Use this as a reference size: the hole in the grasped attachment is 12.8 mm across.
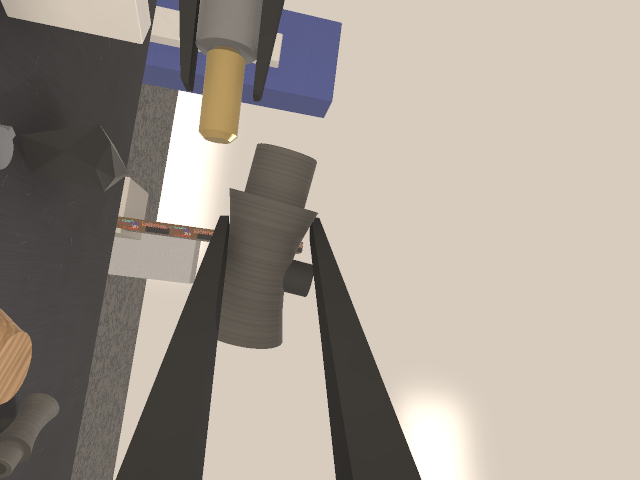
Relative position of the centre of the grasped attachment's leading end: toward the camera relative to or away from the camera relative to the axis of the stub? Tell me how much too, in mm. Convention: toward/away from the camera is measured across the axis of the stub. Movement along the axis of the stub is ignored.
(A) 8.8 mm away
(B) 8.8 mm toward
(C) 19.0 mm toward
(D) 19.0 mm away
B
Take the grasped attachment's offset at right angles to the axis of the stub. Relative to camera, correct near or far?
Far
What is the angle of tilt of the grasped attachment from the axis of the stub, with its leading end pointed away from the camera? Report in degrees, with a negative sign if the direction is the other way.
-5
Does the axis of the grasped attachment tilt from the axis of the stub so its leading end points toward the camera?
Yes
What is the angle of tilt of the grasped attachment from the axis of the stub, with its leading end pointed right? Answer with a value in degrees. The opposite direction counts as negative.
+9
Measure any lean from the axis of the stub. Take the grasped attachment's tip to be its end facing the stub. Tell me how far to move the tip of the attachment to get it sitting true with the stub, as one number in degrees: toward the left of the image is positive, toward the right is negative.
9°
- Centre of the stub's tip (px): [217, 140]
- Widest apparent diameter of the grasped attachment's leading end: 63 px
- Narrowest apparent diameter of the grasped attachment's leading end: 8 px
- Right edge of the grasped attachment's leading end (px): [316, 162]
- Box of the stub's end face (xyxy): [204, 136, 230, 143]
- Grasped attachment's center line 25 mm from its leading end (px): [267, 228]
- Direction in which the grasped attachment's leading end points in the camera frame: [0.27, -0.96, -0.05]
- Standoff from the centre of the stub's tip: 2.6 mm
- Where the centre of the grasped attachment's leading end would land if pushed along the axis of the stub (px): [288, 145]
